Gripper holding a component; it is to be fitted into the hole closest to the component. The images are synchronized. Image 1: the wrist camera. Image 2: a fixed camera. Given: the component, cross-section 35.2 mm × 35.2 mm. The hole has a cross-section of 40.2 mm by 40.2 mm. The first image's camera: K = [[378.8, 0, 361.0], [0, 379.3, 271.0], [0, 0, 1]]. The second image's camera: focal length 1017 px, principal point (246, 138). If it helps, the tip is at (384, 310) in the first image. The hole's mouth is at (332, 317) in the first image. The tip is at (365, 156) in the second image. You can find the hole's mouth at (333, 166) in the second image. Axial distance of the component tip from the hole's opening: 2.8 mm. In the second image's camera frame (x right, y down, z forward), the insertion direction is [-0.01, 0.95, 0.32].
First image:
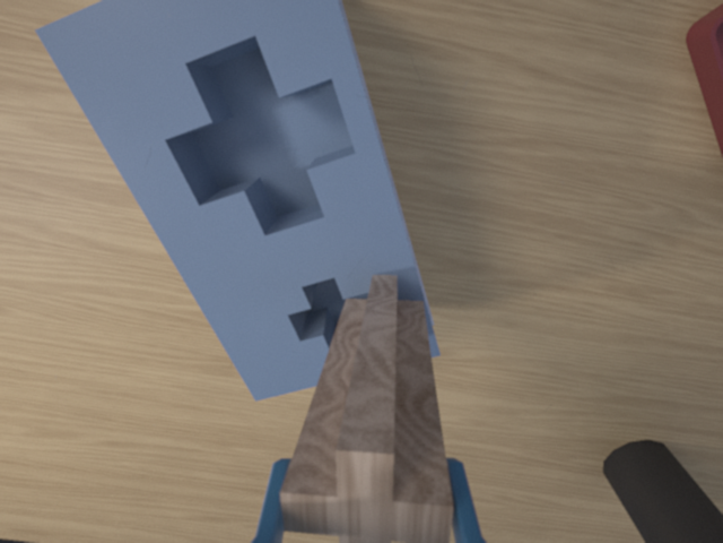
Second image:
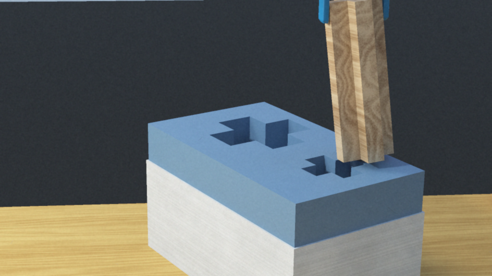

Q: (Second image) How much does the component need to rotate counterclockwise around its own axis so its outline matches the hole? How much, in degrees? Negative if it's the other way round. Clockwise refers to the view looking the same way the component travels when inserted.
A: 17.2

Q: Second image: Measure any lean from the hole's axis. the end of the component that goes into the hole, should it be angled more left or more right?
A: left

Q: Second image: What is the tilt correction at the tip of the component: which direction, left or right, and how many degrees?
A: Left, 7.4°

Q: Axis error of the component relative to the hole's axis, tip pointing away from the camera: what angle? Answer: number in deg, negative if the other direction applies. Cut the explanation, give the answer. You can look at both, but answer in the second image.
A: -4.7

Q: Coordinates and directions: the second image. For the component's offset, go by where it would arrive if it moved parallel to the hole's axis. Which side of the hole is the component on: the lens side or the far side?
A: the far side

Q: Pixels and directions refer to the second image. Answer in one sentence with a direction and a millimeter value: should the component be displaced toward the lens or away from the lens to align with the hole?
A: It should be displaced 14.5 mm toward the lens.

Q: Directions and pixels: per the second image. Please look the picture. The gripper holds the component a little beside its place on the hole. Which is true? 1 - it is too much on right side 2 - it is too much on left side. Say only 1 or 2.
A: 1

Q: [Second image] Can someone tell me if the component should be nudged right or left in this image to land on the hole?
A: It should be nudged left.
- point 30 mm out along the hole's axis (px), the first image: (327, 358)
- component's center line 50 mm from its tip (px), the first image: (378, 373)
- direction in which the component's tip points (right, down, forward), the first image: [0.10, -0.32, 0.94]
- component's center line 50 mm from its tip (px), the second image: (359, 81)
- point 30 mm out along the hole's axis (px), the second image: (335, 121)
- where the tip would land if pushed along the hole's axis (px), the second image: (365, 160)
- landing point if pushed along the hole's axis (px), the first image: (384, 307)
